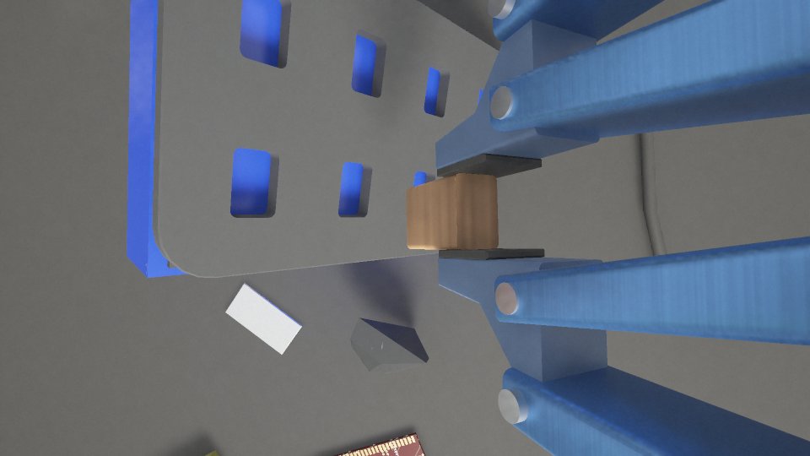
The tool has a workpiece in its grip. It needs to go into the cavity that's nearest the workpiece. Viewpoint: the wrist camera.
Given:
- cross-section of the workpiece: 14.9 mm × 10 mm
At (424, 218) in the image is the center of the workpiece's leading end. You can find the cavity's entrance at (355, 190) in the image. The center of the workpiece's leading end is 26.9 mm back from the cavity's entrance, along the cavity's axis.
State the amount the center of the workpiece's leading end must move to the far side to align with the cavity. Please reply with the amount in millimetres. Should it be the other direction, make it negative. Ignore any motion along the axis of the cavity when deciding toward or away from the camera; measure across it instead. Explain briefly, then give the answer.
Leading end at (424, 218), cavity at (355, 190)
Gap along the axis ≈ 26.9 mm
Pushed straight in, it lands at (356, 202)
Its miss has a component of 2.7 px to the far side
Scale that way ≈ 2.65 px/mm
Offset = 2.7 / 2.65 = 1.0 mm
Answer: -1.0

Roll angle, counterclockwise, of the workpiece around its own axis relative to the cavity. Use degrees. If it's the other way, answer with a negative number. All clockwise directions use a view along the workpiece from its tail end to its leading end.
1

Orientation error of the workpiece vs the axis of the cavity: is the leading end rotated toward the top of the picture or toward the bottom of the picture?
Down

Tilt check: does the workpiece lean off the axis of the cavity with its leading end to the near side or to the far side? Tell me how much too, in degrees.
23° to the far side

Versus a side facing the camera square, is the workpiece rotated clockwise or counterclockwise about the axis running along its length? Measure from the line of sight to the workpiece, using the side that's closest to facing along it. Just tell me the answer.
Clockwise
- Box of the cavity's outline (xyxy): [337, 161, 373, 217]
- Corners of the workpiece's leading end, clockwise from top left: (405, 187), (441, 189), (442, 248), (407, 249)
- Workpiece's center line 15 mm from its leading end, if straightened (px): (475, 230)
